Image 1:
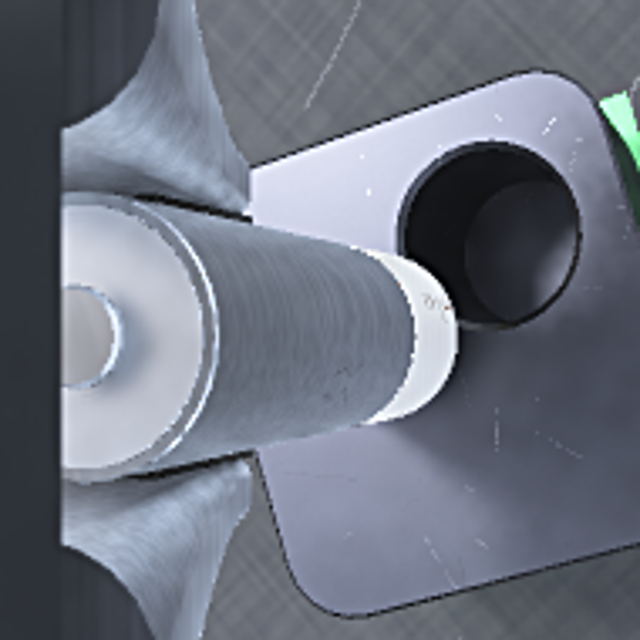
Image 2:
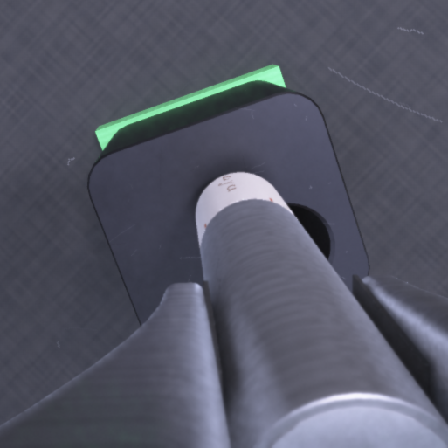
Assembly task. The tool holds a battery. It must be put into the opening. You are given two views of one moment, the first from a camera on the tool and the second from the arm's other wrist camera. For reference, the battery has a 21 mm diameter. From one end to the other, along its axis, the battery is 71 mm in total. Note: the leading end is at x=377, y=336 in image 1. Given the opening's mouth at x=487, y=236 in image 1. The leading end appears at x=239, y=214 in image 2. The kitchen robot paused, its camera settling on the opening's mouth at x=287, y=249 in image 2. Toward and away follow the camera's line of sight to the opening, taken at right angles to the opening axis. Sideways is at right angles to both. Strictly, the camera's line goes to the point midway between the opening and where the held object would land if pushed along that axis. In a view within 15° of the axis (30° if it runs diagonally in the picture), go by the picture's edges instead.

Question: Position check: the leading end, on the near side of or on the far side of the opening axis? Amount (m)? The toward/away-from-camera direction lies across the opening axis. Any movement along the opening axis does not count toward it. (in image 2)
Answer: Near side, 0.0168 m
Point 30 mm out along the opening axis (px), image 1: x=425, y=213
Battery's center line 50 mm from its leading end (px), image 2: x=295, y=353
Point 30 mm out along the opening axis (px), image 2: x=326, y=317
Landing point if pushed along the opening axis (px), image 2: x=235, y=204
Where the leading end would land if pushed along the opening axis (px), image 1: x=393, y=336
